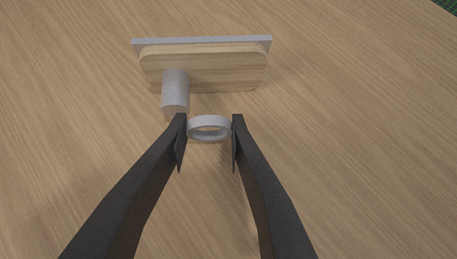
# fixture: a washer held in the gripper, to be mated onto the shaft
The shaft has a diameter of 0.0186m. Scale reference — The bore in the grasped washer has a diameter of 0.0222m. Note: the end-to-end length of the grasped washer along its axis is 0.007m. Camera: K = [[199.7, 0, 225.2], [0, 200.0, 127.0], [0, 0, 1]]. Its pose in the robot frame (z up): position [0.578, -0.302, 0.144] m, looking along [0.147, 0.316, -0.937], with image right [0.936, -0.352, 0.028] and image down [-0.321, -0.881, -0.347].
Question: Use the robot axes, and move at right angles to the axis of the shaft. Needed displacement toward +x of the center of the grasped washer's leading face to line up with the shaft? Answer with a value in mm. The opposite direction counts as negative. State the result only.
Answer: -20.7
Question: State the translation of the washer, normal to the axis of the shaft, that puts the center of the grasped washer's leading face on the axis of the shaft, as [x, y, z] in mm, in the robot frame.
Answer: [-20.7, 6.4, 0.6]
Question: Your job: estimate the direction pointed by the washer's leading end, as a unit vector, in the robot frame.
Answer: [0.30, 0.95, -0.04]
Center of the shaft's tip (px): (175, 111)
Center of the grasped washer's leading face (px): (209, 124)
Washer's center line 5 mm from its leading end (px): (209, 131)
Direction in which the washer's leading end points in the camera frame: [-0.06, -0.92, 0.38]
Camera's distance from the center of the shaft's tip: 13.5 cm
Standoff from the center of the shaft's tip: 10.2 mm
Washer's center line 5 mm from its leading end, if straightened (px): (209, 131)
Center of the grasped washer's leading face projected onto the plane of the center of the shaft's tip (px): (208, 110)
